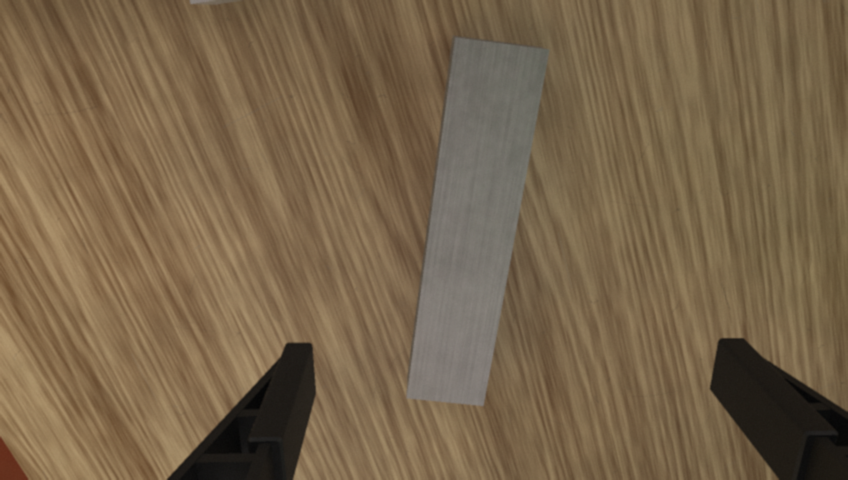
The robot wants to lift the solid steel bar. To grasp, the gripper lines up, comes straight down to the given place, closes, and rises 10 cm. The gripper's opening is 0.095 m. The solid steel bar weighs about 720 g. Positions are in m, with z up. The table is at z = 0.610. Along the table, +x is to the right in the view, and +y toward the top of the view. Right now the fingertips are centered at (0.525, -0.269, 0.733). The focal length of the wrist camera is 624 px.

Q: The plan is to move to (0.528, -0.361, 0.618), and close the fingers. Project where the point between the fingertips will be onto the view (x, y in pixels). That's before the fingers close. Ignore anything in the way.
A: (473, 405)

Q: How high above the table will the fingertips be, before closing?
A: 0.008 m

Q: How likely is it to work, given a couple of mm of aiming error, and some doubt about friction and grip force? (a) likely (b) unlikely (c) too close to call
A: b

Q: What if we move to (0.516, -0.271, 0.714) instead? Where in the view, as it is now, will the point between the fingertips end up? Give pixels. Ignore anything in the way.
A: (467, 333)

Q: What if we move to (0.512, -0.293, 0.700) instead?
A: (448, 376)
